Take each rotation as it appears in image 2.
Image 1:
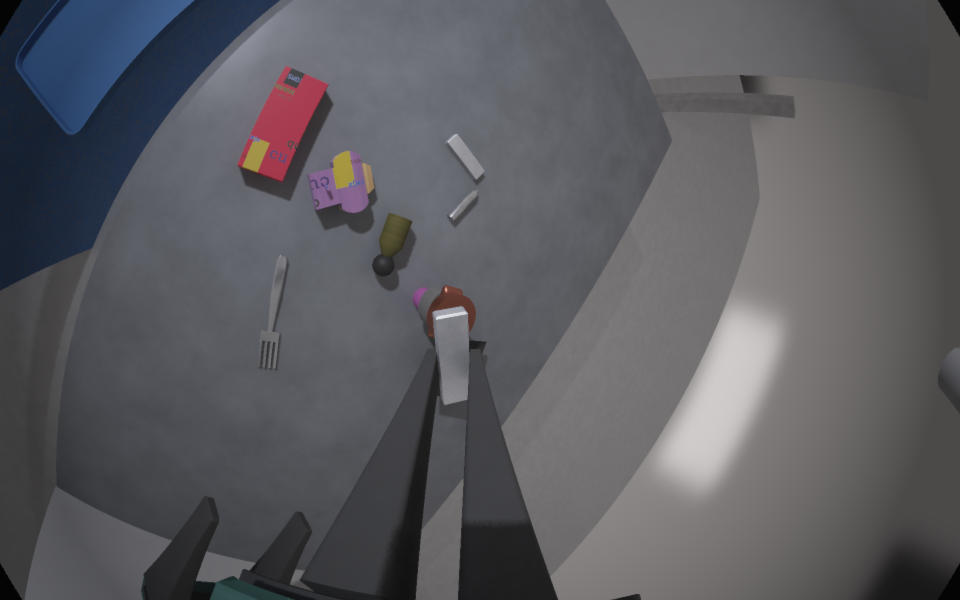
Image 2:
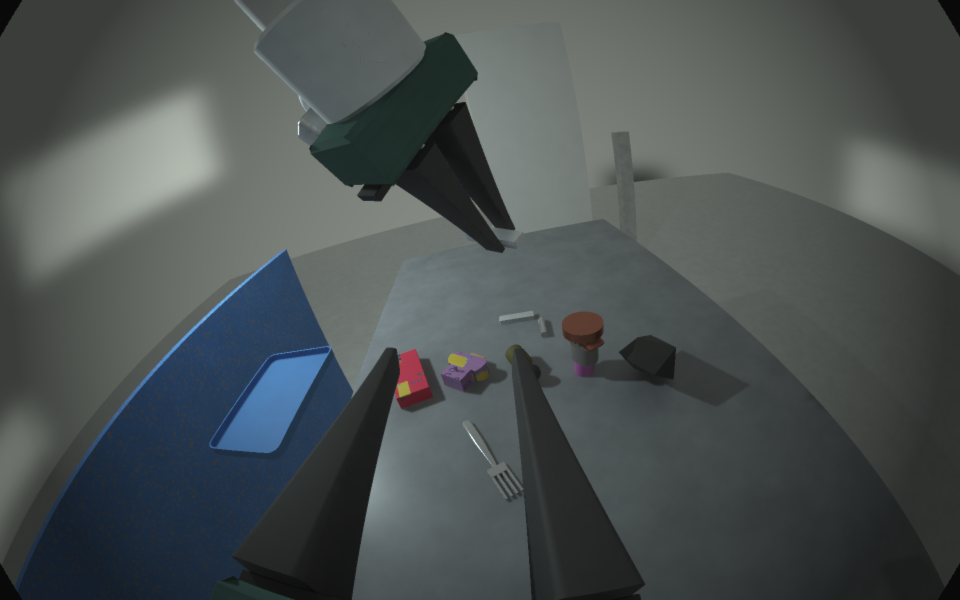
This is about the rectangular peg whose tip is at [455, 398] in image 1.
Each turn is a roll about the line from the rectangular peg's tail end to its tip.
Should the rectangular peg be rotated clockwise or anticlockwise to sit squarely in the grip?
Anticlockwise

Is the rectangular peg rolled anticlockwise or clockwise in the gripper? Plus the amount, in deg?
20° clockwise
